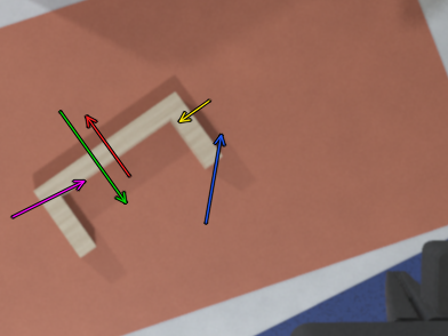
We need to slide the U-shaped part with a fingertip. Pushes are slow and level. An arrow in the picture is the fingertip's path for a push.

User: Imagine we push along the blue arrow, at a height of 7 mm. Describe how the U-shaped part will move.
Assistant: It slides, and turns counterclockwise by about 10° (seen from above).
